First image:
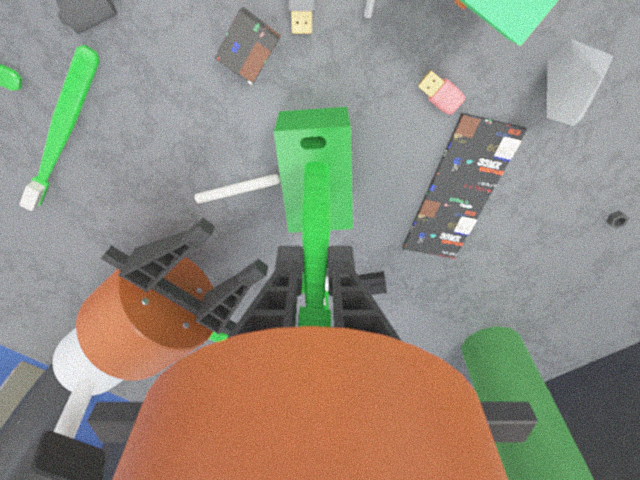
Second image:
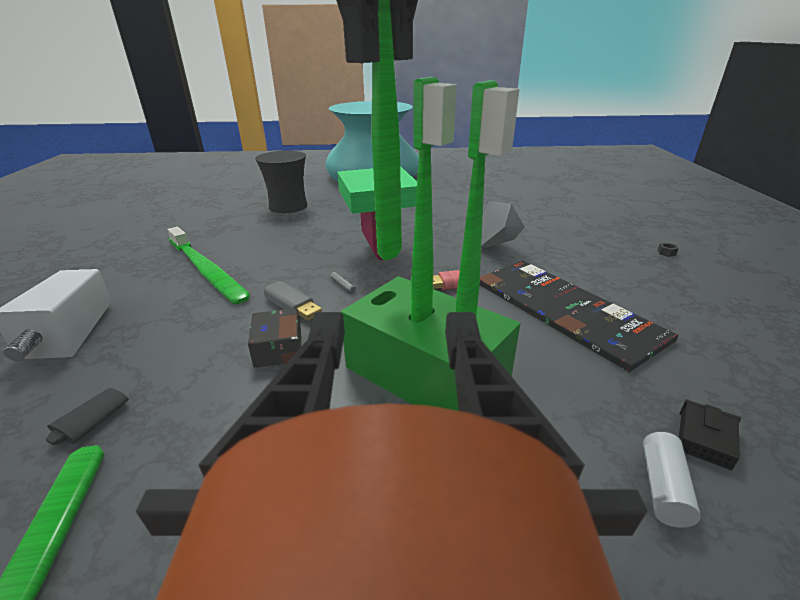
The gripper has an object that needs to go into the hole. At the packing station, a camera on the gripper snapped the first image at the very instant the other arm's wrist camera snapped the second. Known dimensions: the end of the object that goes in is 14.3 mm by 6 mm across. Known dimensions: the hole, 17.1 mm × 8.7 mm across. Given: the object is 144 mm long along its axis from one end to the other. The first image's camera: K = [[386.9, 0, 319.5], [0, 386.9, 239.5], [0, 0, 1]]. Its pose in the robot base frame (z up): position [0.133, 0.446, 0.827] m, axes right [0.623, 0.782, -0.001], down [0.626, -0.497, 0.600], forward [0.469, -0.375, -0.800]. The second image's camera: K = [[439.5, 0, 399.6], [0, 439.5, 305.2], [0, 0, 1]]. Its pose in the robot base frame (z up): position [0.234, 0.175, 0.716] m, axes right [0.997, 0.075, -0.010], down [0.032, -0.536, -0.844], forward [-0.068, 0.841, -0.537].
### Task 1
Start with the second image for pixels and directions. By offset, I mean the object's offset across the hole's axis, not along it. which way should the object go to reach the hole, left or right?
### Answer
left

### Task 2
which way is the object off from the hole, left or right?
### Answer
right

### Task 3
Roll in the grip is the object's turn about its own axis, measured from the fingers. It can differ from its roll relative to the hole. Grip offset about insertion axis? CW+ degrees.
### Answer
+8.5°

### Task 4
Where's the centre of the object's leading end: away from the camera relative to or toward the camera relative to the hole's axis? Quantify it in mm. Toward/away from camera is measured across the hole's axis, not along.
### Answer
0 mm

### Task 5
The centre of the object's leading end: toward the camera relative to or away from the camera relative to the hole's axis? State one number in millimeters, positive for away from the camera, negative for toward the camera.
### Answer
0

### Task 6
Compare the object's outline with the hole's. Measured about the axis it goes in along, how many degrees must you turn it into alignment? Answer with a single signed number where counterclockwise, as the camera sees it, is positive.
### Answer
+12.5 degrees

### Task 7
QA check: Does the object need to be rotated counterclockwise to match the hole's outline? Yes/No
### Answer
Yes

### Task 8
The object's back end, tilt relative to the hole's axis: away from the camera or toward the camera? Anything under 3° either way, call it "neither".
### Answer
neither

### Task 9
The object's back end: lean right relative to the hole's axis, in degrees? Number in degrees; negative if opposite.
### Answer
-0.6
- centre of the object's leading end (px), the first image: (316, 164)
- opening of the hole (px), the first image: (313, 143)
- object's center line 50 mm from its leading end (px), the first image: (316, 208)
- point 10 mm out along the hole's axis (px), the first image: (312, 149)
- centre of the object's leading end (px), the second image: (390, 257)
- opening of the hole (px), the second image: (383, 297)
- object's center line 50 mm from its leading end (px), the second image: (386, 158)
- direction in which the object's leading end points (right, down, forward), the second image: [0.02, 0.85, 0.53]
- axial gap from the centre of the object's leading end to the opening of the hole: 25 mm
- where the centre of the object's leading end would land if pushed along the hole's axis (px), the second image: (391, 298)
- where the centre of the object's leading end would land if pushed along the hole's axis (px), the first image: (317, 147)

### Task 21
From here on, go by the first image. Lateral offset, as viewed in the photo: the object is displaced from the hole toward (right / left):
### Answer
Right

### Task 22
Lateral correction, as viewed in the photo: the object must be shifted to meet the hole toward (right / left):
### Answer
Left
